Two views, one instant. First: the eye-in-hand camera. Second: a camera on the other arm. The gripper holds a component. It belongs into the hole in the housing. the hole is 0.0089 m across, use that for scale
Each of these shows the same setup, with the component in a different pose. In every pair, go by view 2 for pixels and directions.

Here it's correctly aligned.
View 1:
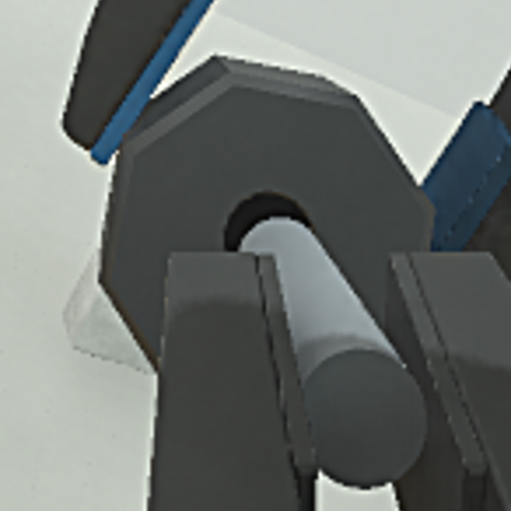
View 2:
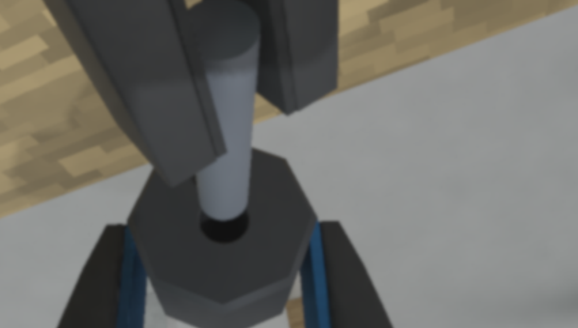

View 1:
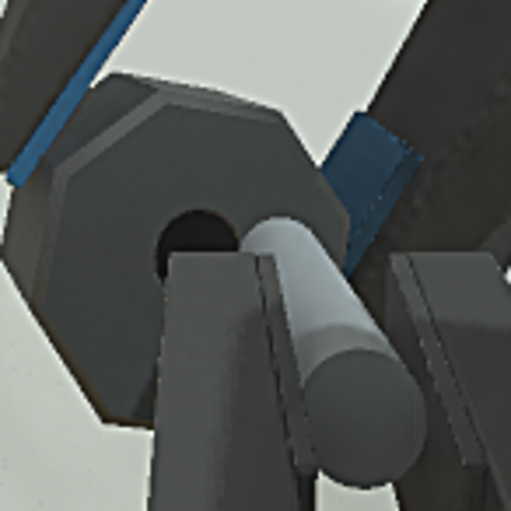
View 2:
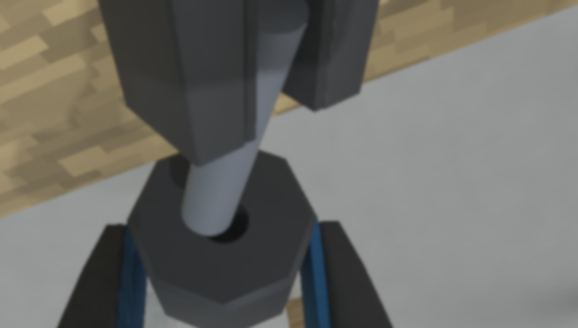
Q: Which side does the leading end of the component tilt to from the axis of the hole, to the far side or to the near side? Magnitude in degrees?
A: 6.9° to the near side
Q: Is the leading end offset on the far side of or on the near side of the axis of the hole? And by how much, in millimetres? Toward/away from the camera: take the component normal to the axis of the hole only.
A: 4 mm to the near side
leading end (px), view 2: (206, 212)
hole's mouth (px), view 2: (223, 219)
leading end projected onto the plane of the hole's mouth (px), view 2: (209, 240)

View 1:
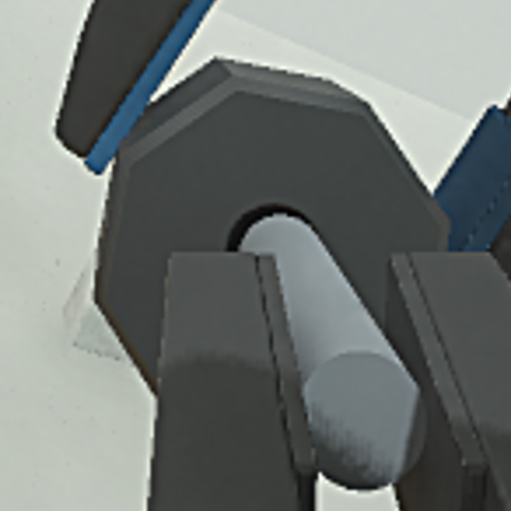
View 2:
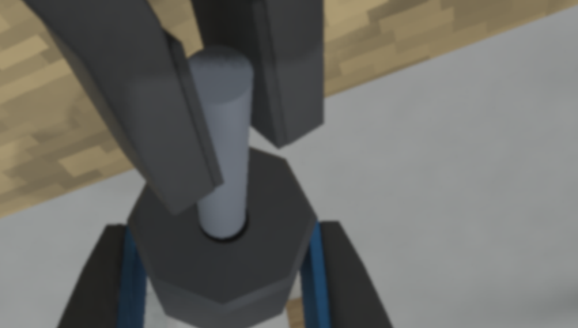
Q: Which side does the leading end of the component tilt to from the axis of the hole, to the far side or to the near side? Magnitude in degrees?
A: 0.4° to the near side
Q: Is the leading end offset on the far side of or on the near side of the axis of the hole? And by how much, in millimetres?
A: 0 mm
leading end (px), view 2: (221, 216)
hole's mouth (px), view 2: (223, 219)
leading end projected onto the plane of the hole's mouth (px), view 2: (222, 220)

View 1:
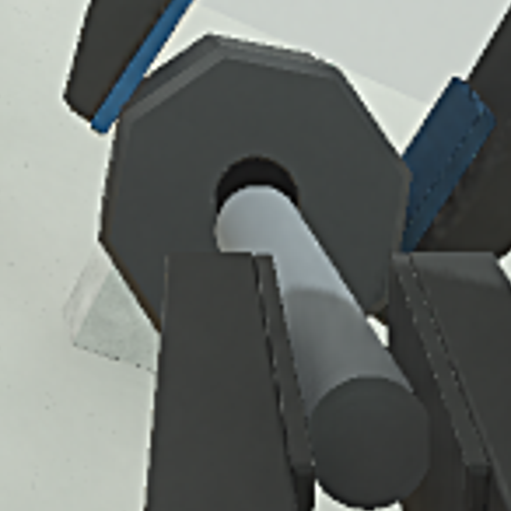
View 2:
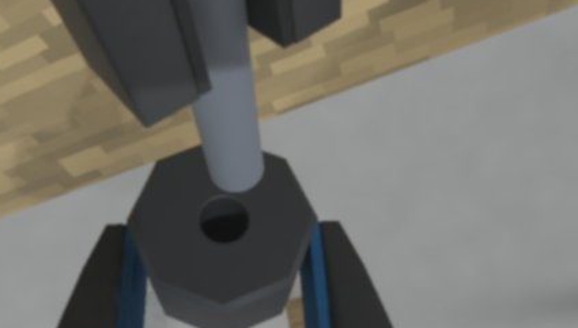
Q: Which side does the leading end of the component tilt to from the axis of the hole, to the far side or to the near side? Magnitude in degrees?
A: 3.3° to the near side
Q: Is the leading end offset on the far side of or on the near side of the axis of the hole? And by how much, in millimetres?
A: 0 mm
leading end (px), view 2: (236, 168)
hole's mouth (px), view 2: (223, 219)
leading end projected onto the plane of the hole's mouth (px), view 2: (235, 217)

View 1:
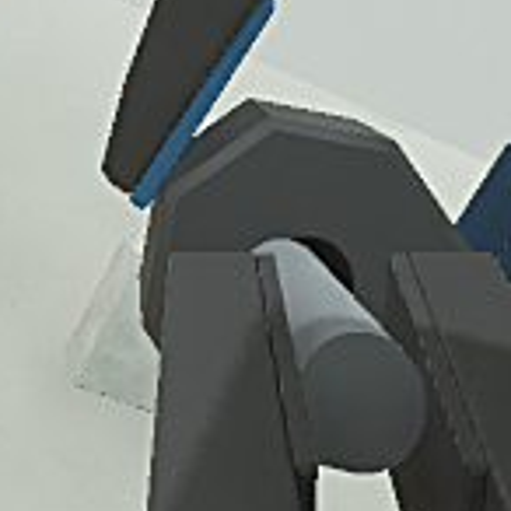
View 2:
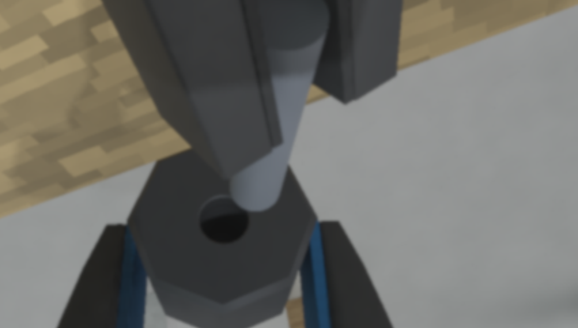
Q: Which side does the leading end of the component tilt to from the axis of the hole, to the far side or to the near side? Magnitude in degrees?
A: 2.1° to the far side
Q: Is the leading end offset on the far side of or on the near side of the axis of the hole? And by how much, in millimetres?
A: 0 mm
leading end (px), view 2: (254, 187)
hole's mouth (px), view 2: (223, 219)
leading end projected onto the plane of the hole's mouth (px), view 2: (251, 217)
